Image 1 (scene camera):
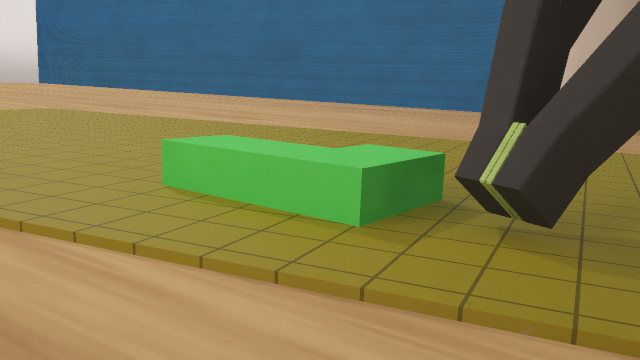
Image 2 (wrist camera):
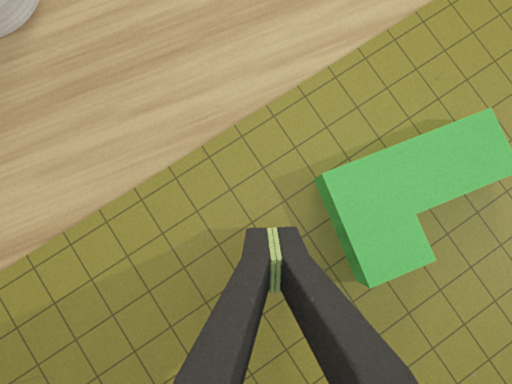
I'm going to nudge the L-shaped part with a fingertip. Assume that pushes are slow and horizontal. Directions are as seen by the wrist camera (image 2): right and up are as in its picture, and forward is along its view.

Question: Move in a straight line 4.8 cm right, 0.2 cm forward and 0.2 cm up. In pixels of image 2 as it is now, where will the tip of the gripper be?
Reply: (390, 238)

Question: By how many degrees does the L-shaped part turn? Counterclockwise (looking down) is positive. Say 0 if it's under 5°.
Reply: 19
